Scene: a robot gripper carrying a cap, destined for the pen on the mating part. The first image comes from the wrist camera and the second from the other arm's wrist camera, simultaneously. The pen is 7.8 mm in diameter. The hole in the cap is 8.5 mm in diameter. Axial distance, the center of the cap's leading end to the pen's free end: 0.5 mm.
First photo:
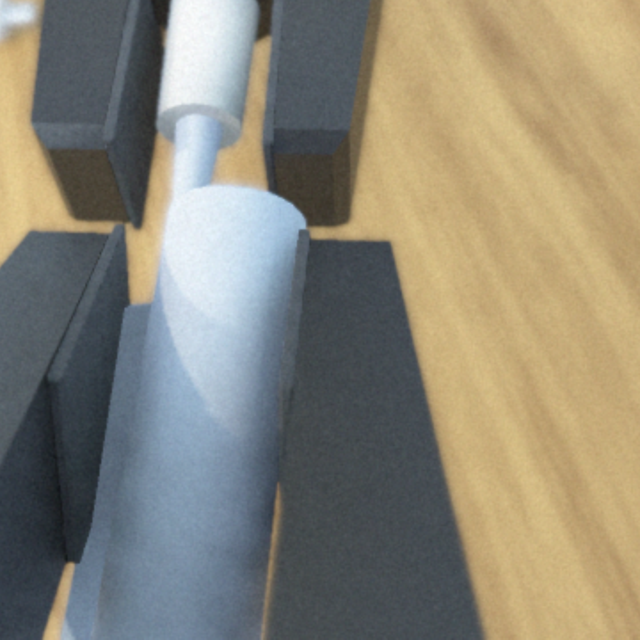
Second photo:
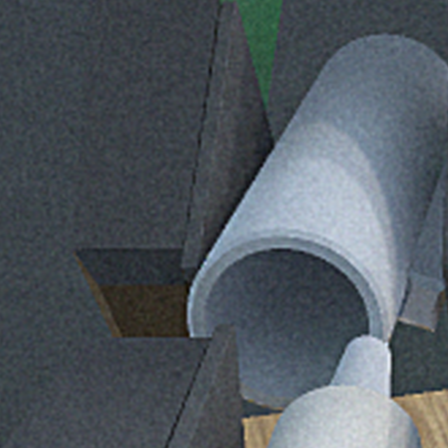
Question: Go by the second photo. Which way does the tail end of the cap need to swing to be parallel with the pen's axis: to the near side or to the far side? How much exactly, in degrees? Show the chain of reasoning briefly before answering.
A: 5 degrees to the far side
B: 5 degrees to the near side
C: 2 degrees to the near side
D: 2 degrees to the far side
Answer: Leading end at x=287, y=324
30 mm back along its center line: x=377, y=128
If it were straight, that would be at x=357, y=104
The difference has a component of 17.0 px to the far side
At about 13.51 px/mm, that's 17.0 / 13.51 = 1.3 mm
Its tail end leans asin(1.3 / 30) = 2° that way, so its leading end points to the near side
Answer: C
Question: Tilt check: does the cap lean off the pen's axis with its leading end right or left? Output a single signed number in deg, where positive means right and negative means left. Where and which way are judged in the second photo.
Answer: -3
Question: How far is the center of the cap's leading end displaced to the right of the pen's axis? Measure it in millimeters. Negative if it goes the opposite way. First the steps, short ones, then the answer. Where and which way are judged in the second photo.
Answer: Leading end at x=287, y=324, pen at x=367, y=356
Gap along the axis ≈ 0.5 mm
Pushed straight on, it lands at x=285, y=329
Its miss has a component of 86.5 px left
Scale that way ≈ 19.69 px/mm
Offset = 86.5 / 19.69 = 4.4 mm
Answer: -4.4
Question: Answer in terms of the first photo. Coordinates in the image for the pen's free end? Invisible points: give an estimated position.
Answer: x=187, y=219
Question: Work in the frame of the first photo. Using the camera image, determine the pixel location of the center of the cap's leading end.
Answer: x=238, y=216
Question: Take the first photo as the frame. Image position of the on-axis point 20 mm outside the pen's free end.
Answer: x=152, y=479
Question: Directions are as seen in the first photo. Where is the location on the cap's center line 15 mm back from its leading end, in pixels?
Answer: x=210, y=411
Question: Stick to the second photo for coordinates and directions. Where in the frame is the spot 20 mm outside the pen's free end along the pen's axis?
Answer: x=404, y=191
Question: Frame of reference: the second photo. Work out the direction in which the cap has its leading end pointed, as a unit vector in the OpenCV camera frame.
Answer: [-0.04, 0.33, -0.94]
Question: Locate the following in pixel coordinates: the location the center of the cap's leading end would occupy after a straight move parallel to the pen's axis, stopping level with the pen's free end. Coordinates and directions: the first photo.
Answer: x=238, y=210
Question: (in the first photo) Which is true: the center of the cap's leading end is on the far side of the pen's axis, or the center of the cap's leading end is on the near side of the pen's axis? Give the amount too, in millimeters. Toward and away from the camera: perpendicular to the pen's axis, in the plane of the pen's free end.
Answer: 2.2 mm to the near side
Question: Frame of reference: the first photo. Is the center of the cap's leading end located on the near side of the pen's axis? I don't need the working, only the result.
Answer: Yes
